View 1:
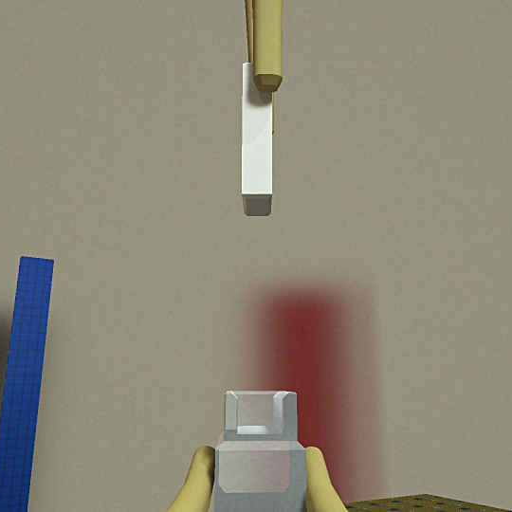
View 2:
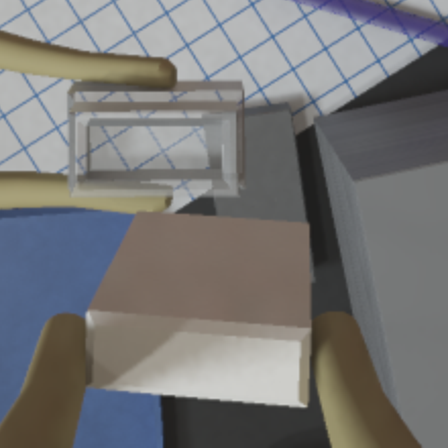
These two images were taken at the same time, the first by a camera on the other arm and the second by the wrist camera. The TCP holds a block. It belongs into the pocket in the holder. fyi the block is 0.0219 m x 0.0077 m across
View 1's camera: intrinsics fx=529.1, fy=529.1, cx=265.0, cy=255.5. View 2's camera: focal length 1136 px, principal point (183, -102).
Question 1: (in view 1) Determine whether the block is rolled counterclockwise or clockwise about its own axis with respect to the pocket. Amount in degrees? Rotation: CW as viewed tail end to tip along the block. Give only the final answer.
3° clockwise
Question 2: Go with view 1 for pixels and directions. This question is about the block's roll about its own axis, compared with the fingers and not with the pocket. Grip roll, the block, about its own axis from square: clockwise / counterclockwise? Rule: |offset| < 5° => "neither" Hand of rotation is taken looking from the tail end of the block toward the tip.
neither
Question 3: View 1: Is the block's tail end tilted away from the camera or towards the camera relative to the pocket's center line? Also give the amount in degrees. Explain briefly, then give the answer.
If it were straight, the block would be seen about 109° from end-on
It's seen about 104° from end-on
Its tail end leans 109 - 104 = 5° towards the camera, so its tip points away from the camera
Answer: 5° towards
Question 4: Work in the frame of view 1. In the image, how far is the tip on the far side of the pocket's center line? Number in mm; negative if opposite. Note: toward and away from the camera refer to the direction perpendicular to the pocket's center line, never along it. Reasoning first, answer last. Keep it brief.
View 1: tip at (257, 208), pocket at (257, 391)
View 2: tip at (221, 244), pocket at (154, 154)
Let g be the gap along the axis, d the offset away from view 1's camera, and s the offset to the right in view 1
s ≈ -0.1 mm
In view 1 it looks 47.9 mm out along the axis: 1.0 g + 0.01 d = 47.9
In view 2 it looks 10.4 mm across the axis (right is positive): 0.99 d + 0.12 s = 10.4
Solving: g = 47.8 mm, d = 10.5 mm
Answer: 10.5
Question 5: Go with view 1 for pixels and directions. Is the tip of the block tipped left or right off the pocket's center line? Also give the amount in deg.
0°
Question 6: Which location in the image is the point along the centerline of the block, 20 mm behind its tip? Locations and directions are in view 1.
(257, 137)
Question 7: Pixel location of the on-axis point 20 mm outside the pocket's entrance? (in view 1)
(257, 304)
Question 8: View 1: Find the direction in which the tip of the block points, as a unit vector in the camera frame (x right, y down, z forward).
[0.00, 0.99, -0.15]
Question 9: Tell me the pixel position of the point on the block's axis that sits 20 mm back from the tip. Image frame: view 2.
(209, 300)
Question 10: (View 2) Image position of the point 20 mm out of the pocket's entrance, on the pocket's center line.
(149, 185)
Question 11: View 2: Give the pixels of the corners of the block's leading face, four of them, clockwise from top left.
(146, 216), (300, 227), (298, 272), (144, 260)
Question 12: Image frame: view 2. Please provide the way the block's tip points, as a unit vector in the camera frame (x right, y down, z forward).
[0.10, -0.01, 0.99]
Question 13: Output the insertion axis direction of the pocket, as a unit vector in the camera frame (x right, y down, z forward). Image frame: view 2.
[0.01, -0.01, 1.00]
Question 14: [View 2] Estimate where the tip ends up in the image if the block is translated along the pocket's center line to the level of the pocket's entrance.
(215, 156)
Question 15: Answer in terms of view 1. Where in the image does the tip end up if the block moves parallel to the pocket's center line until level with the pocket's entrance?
(256, 391)
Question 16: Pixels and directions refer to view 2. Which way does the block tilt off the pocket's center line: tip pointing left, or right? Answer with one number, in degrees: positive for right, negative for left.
5
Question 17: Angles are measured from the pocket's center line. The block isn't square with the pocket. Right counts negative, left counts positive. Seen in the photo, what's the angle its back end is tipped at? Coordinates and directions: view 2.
5°
